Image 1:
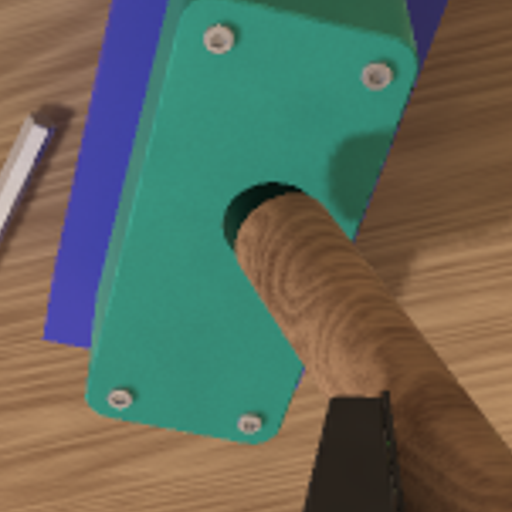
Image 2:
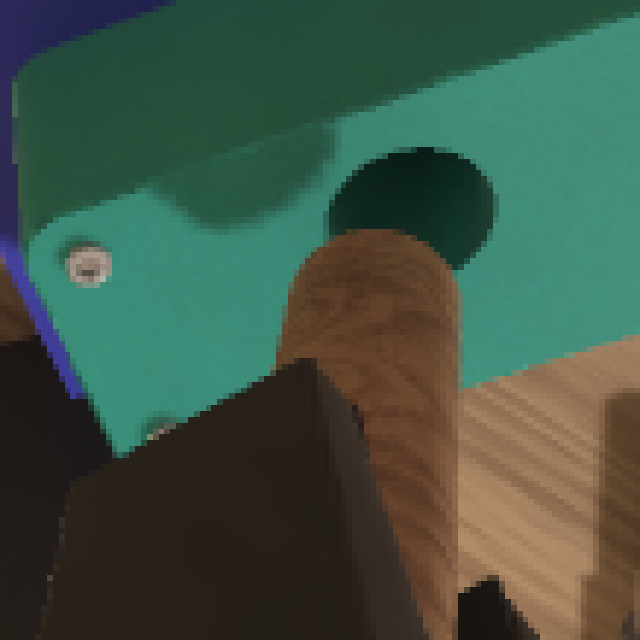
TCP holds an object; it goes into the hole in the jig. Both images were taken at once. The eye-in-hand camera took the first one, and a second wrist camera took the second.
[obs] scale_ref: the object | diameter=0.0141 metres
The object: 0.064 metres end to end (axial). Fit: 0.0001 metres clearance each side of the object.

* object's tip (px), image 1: (283, 238)
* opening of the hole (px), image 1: (272, 224)
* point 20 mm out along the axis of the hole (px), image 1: (275, 307)
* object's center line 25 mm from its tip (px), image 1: (357, 344)
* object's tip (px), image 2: (373, 310)
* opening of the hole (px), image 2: (410, 219)
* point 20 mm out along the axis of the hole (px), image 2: (450, 365)
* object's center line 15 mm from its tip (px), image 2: (365, 379)
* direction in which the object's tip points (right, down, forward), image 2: [0.23, -0.44, 0.87]
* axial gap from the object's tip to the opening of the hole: 10.3 mm
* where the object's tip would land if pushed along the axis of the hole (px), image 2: (355, 237)
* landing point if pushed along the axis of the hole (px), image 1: (281, 197)

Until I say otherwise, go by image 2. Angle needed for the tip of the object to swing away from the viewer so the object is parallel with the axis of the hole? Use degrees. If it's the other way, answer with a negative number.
-19

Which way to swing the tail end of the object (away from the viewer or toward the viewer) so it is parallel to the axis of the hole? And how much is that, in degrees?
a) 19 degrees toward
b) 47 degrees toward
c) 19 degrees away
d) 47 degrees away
c

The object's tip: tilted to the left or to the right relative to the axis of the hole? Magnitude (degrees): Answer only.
6 degrees right

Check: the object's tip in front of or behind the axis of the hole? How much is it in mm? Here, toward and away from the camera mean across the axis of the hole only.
0.4 mm behind
